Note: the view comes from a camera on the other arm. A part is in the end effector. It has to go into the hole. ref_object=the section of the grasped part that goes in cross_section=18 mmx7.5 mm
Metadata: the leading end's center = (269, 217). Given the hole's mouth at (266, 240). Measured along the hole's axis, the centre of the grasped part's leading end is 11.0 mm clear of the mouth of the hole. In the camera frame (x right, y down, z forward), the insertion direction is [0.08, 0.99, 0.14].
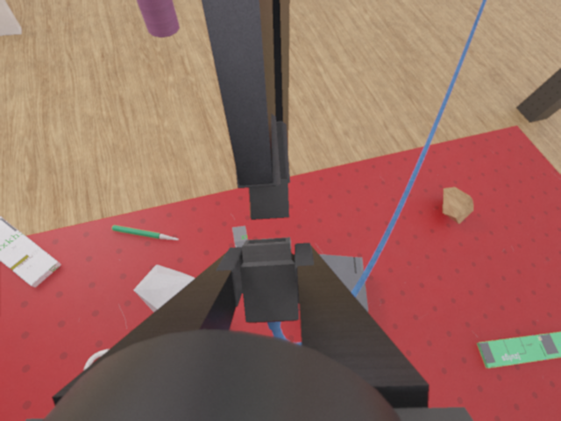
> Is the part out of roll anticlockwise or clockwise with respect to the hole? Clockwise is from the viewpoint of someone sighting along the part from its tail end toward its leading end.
anticlockwise

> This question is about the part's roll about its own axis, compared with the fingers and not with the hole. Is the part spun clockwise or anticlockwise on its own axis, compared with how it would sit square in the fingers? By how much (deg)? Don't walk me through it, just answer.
anticlockwise, 23°

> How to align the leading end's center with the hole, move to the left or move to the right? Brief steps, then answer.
Leading end at (269, 217), hole at (266, 240)
Gap along the axis ≈ 11.0 mm
Pushed straight in, it lands at (271, 240)
Its miss has a component of 4.4 px to the right
Scale that way ≈ 2.08 px/mm
Offset = 4.4 / 2.08 = 2.1 mm
Answer: left

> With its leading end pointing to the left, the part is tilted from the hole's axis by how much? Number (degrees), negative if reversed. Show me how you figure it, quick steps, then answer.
Leading end at (269, 217)
10 mm back along its center line: (268, 196)
If it were straight, that would be at (267, 196)
The difference has a component of 0.8 px to the right
At about 2.13 px/mm, that's 0.8 / 2.13 = 0.4 mm
Its tail end leans asin(0.4 / 10) = 2° that way, so its leading end points to the left
Answer: 2
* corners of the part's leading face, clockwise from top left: (249, 218), (286, 215), (289, 217), (251, 220)
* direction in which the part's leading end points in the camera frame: [0.04, 0.99, 0.14]
